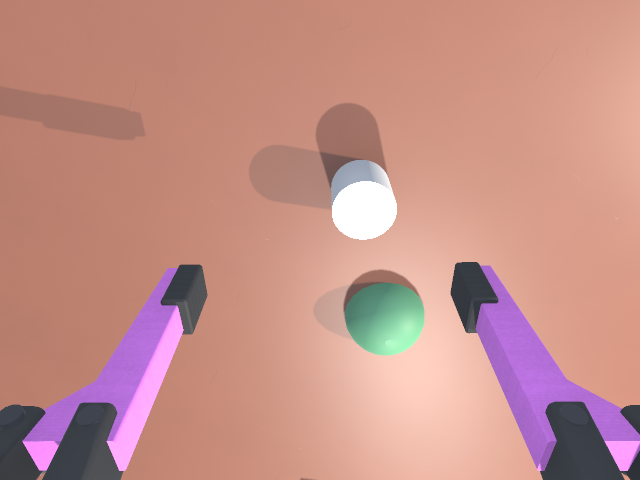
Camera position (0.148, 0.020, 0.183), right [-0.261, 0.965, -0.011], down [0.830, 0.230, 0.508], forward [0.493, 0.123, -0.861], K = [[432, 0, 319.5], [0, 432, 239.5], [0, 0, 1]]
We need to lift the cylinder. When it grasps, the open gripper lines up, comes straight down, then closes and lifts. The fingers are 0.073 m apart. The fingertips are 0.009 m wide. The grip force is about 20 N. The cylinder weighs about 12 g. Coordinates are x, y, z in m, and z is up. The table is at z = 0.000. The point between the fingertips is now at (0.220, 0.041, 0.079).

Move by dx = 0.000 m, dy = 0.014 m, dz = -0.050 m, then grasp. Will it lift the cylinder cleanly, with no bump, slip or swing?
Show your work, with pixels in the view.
Open fingertips: (270, 214) and (452, 212)
Their height above the table: 0.029 m
Way in: clear.
Between the pads: nothing. They close 0.004 m short of it.
Answer: No

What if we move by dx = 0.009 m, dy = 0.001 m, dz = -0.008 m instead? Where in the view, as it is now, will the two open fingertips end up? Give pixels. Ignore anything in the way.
(211, 289) and (438, 287)

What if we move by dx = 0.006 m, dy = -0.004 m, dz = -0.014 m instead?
(200, 266) and (421, 264)

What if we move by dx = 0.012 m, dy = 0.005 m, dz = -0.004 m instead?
(218, 305) and (446, 303)

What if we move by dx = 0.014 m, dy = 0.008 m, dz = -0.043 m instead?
(245, 249) and (427, 248)
